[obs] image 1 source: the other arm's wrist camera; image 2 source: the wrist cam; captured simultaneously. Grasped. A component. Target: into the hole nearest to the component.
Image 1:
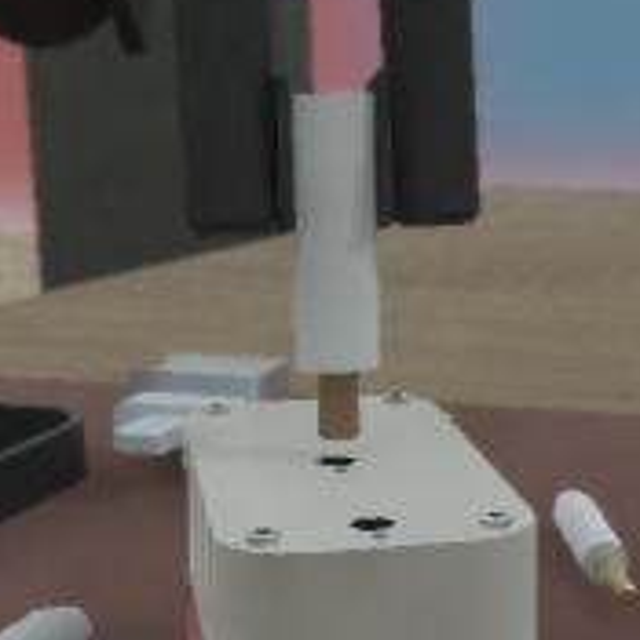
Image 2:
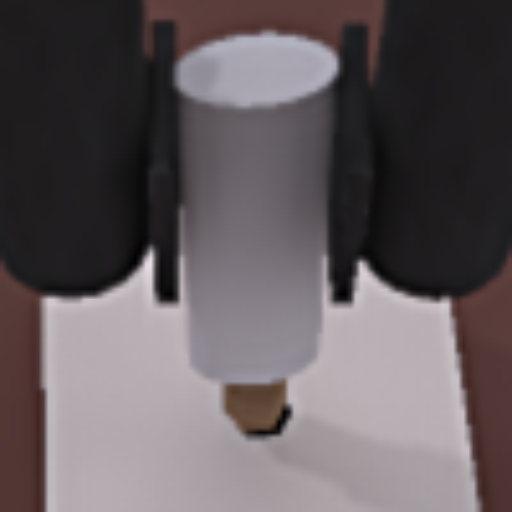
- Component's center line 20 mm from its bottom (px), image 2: [254, 283]
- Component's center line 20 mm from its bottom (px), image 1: [336, 292]
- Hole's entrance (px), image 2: [260, 412]
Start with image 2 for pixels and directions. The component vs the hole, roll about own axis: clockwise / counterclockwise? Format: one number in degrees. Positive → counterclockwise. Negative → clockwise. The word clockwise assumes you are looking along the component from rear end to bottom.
4
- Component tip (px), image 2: [254, 408]
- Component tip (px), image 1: [339, 436]
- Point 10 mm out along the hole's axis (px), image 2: [263, 351]
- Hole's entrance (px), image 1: [335, 460]
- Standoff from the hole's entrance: 3.0 mm
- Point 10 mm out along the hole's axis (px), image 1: [333, 389]
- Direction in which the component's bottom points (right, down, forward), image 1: [0.01, 0.98, 0.22]
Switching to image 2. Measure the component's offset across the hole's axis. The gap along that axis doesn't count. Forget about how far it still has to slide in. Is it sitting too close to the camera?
Yes
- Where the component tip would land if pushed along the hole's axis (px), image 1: [340, 458]
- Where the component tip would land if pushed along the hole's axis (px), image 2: [253, 426]
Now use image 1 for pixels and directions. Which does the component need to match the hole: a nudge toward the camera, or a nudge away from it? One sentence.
It needs a nudge toward the camera.
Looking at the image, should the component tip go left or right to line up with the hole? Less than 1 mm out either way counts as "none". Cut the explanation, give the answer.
none
